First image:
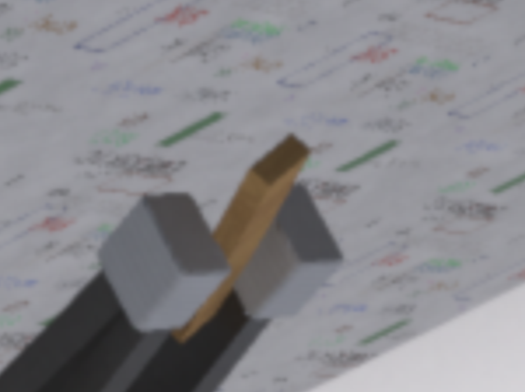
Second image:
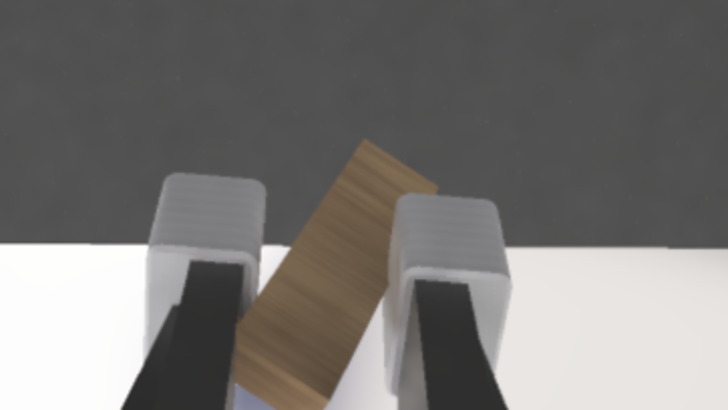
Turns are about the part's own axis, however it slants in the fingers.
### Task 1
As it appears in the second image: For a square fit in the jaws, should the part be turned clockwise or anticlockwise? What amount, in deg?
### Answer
anticlockwise, 24°

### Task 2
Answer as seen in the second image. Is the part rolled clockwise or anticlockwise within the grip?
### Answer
clockwise
